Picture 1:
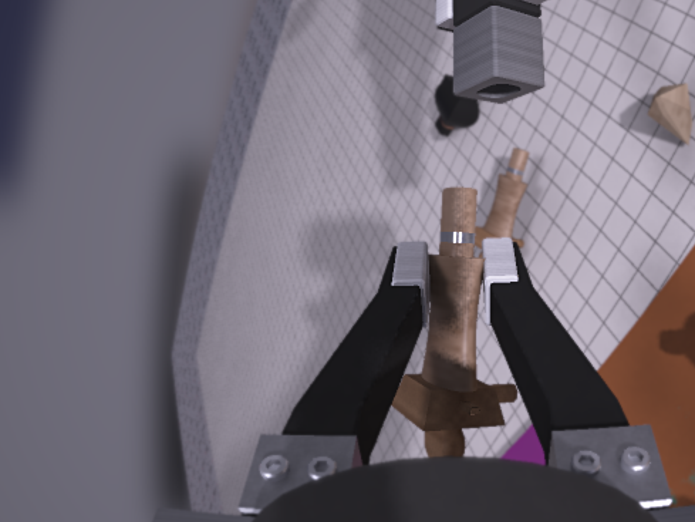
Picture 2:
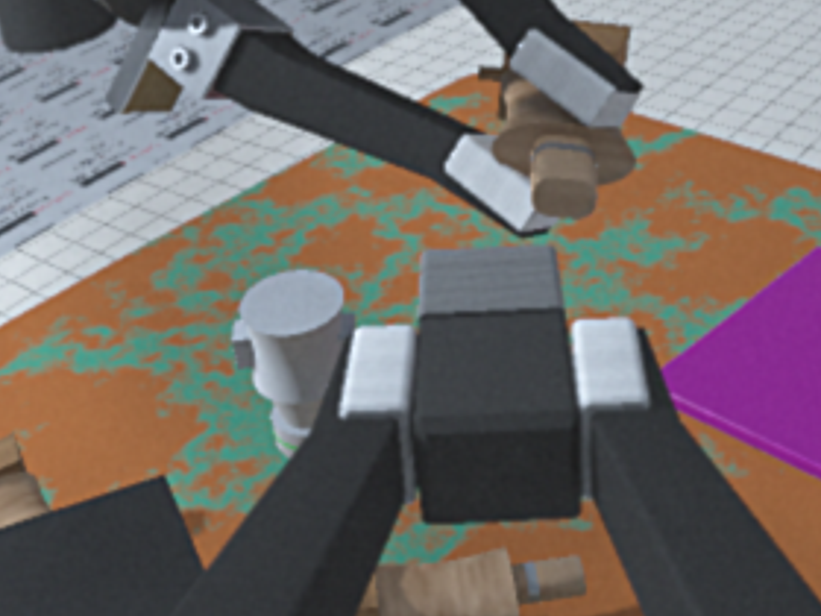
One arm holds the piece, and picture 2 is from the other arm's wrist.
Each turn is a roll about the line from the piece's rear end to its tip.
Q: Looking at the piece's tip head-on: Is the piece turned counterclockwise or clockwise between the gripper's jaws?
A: counterclockwise
